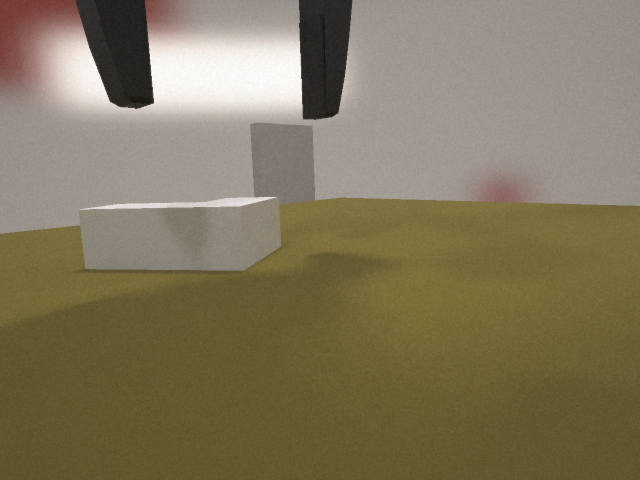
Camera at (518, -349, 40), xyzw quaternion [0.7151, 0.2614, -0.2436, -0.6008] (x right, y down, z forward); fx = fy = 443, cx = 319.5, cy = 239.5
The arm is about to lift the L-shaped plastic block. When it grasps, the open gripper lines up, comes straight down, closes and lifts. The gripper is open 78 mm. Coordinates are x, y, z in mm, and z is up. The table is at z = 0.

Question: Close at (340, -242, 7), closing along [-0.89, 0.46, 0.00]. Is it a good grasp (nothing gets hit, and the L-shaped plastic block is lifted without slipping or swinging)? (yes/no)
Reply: yes
